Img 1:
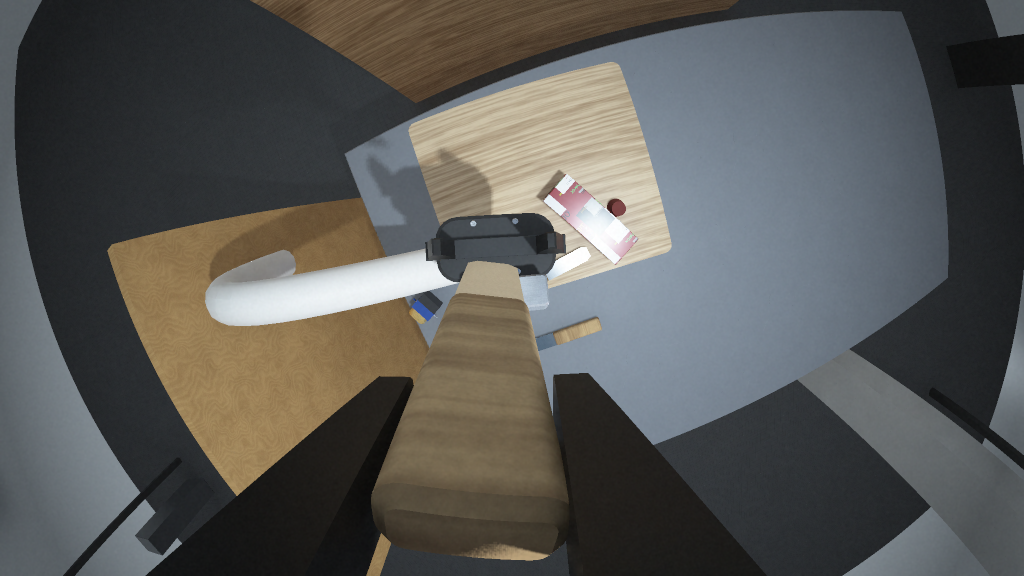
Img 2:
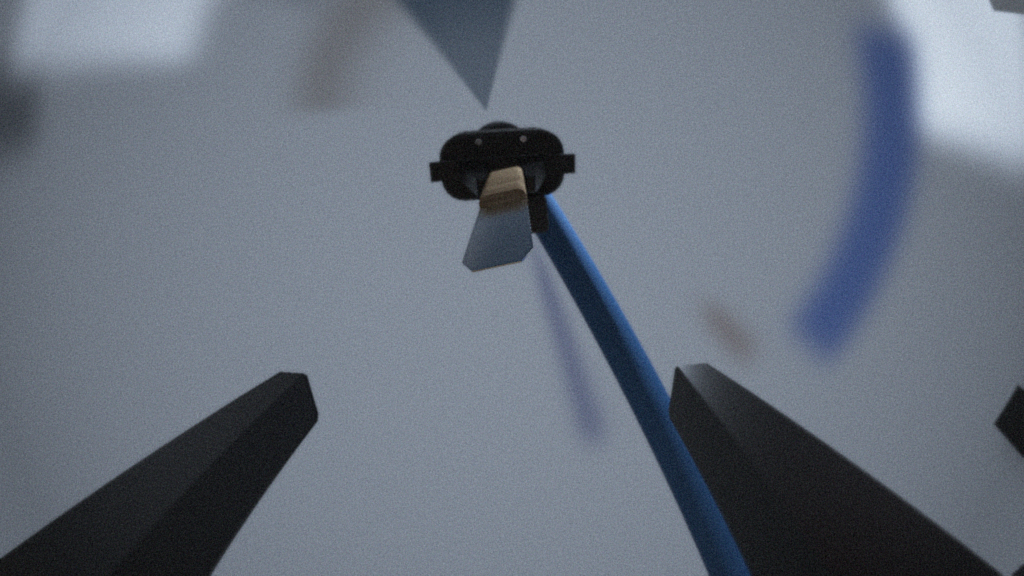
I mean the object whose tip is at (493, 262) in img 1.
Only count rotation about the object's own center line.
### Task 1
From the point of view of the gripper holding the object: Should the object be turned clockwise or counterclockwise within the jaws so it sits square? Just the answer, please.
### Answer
counterclockwise
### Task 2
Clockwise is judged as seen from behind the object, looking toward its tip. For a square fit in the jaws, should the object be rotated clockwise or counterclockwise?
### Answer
counterclockwise
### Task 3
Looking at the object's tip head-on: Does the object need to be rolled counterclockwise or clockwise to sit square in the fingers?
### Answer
clockwise
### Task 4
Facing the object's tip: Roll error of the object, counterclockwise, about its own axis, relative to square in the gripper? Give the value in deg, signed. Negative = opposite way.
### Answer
10
